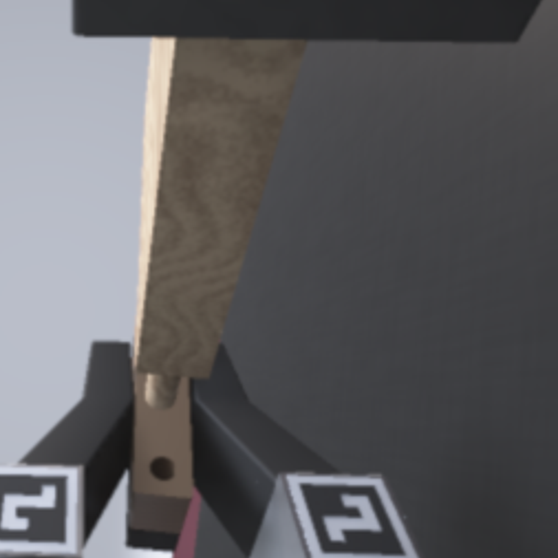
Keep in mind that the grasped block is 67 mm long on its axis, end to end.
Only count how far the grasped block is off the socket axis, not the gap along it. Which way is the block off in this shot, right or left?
It's off to the left.

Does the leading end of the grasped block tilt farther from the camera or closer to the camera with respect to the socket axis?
farther

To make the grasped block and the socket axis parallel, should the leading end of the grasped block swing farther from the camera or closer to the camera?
closer

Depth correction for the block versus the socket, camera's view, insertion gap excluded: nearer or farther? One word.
farther

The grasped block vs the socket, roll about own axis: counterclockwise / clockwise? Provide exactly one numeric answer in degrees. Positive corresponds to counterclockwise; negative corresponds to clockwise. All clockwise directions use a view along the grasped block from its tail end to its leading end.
0
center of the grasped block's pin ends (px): (160, 289)
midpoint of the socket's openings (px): (162, 372)
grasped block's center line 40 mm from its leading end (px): (194, 60)
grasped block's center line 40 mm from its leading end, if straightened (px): (194, 51)
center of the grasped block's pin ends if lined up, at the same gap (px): (178, 279)
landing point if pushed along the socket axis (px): (147, 382)
